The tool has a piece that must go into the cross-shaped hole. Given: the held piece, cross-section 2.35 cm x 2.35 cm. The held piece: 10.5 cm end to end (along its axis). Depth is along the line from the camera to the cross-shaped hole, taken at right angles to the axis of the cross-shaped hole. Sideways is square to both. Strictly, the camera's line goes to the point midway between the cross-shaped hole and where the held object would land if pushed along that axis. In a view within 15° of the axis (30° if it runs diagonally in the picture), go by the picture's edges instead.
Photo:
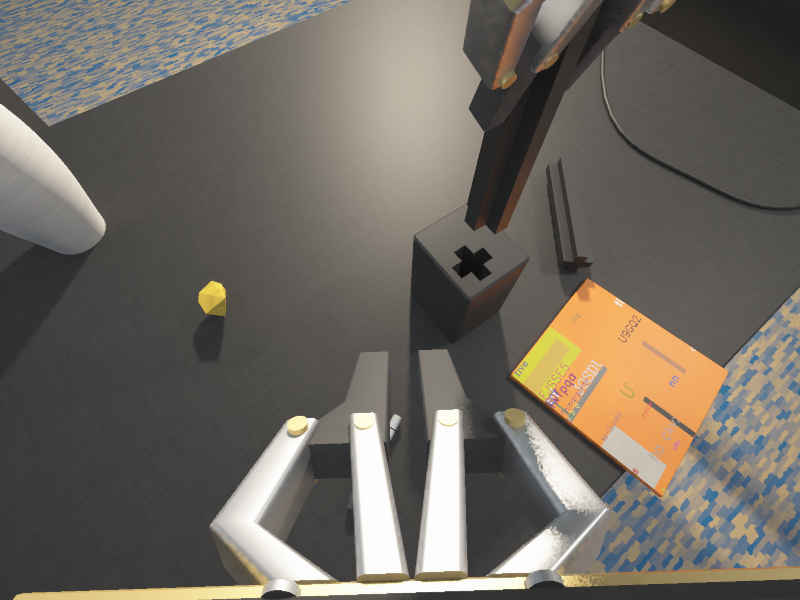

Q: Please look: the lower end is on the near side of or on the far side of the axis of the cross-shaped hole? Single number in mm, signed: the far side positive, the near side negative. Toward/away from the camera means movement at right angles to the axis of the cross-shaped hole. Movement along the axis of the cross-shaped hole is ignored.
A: +9.1
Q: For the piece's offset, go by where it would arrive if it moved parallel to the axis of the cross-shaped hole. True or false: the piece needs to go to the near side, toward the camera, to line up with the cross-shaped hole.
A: True
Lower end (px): [486, 216]
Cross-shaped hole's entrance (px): [472, 262]
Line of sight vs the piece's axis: 39.7°
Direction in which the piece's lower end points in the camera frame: [0.00, 0.43, 0.90]
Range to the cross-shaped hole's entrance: 23.2 cm
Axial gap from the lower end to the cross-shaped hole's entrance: 33.2 mm
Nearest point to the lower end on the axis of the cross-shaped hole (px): [483, 229]
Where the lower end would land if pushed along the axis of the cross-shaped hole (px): [475, 250]
